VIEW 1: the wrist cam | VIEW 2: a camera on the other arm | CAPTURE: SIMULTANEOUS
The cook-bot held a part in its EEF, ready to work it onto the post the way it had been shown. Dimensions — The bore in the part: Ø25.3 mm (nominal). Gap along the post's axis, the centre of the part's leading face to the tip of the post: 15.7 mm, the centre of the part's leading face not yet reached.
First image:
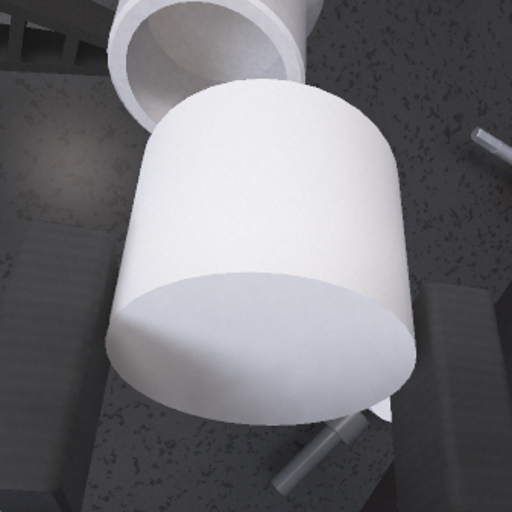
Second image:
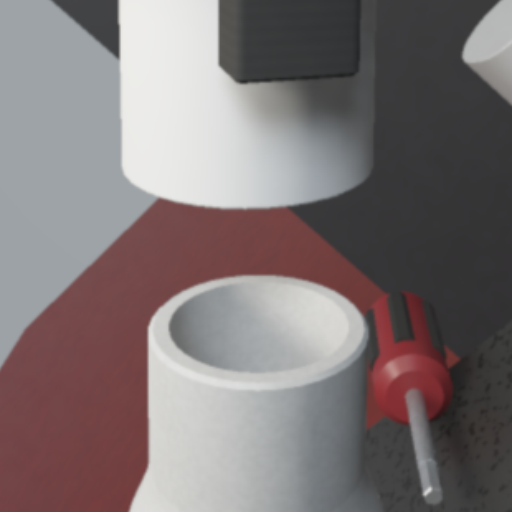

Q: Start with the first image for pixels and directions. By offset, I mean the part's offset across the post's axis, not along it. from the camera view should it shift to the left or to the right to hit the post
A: to the left
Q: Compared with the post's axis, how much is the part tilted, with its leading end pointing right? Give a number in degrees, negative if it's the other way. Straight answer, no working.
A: 0
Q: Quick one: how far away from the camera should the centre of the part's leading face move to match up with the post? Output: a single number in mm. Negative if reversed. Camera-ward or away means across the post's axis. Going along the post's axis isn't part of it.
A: -1.6
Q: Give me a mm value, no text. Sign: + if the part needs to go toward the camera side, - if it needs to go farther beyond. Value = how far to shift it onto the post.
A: 1.6
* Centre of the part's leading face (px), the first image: (272, 192)
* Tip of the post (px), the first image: (208, 83)
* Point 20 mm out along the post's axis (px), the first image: (192, 199)
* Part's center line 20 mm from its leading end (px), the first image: (265, 335)
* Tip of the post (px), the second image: (258, 323)
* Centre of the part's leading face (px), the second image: (248, 162)
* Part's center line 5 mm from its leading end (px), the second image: (248, 122)
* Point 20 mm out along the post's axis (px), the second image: (259, 151)
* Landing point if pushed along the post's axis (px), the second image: (247, 286)
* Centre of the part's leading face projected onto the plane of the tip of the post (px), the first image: (276, 106)
